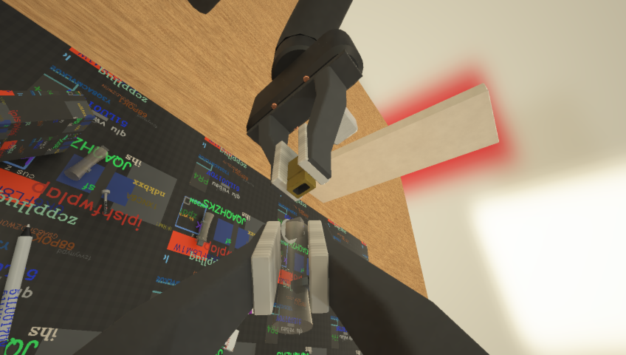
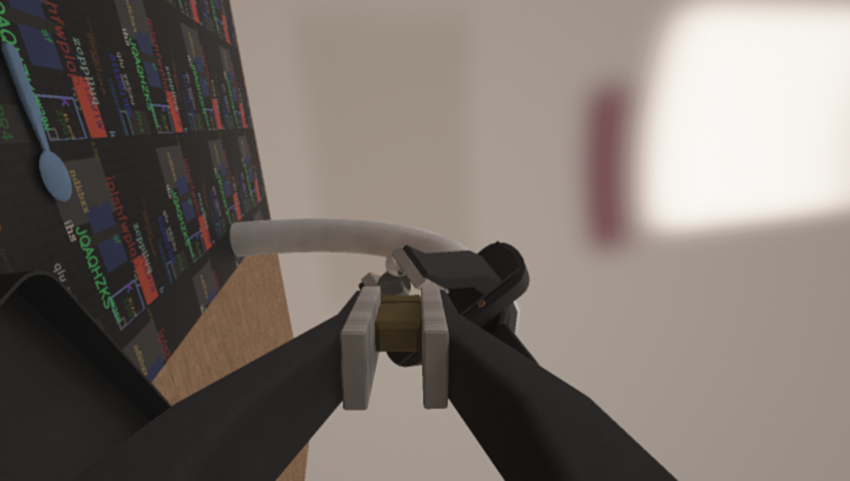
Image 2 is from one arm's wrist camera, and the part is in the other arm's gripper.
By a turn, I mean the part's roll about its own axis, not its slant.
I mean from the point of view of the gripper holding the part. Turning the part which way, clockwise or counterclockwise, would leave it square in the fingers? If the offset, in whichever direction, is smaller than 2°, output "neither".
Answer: clockwise
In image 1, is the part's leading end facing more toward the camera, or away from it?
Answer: away
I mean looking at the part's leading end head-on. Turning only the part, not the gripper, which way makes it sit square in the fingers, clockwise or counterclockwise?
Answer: counterclockwise
